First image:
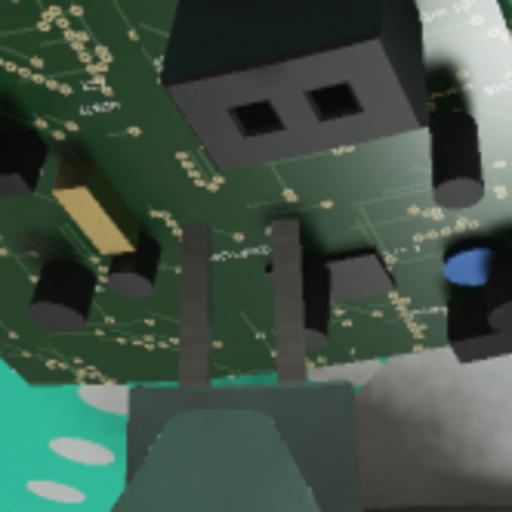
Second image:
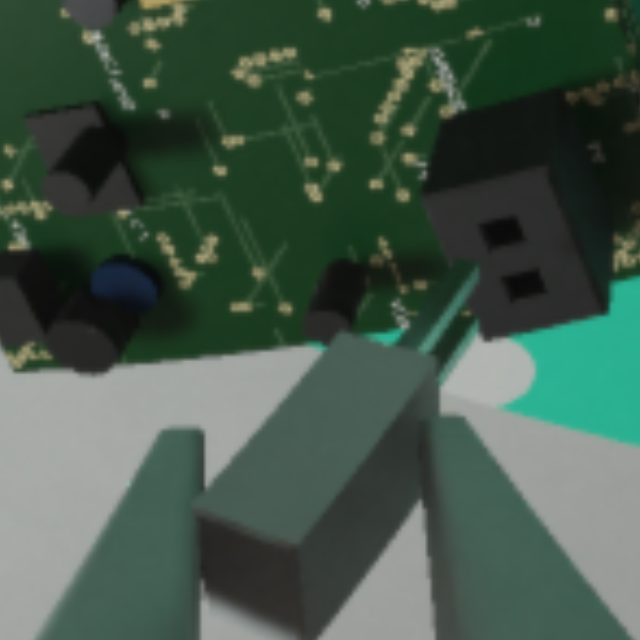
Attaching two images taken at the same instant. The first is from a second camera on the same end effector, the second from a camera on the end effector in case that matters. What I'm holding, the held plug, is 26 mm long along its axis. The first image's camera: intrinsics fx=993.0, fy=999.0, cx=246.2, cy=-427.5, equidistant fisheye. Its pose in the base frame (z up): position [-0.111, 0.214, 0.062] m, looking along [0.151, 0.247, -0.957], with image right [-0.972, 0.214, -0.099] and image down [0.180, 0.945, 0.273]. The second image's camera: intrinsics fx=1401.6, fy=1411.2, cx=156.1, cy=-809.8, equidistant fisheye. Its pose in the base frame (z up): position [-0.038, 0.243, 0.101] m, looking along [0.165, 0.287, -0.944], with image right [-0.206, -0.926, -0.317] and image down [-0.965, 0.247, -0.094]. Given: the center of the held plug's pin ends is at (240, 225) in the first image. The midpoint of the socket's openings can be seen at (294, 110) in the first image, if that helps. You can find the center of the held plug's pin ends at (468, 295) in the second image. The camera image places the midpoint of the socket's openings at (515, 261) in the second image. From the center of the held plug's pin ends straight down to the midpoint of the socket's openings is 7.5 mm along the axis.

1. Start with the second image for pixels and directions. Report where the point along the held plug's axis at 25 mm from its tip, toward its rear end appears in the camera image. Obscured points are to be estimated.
(260, 570)

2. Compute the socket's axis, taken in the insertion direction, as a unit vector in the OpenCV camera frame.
[0.32, 0.09, 0.94]

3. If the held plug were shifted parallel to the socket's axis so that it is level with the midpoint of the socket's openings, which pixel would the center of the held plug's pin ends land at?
(482, 230)

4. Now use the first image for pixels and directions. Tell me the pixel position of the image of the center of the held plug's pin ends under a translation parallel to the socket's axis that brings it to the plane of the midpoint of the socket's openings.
(253, 134)

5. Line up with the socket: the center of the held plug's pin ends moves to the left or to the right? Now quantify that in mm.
Right, 2.4 mm

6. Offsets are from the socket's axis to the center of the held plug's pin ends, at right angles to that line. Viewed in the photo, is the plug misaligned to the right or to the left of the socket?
Left

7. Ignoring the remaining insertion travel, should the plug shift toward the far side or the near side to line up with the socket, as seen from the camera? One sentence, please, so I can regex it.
It should shift toward the near side.

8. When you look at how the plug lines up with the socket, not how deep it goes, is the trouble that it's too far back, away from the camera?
Yes

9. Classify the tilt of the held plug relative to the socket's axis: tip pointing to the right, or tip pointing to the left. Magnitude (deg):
Left, 8 deg

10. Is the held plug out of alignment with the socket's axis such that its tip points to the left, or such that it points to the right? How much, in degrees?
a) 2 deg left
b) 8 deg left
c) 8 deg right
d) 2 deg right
b

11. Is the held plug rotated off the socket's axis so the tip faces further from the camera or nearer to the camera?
Nearer

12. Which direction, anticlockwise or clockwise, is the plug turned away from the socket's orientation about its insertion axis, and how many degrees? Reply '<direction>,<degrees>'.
clockwise,19

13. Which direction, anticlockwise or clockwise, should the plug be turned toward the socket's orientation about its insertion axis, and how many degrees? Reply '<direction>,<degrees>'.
anticlockwise,19

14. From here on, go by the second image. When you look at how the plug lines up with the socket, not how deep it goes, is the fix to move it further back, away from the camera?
Yes

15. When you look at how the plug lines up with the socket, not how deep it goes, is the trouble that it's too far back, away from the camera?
No
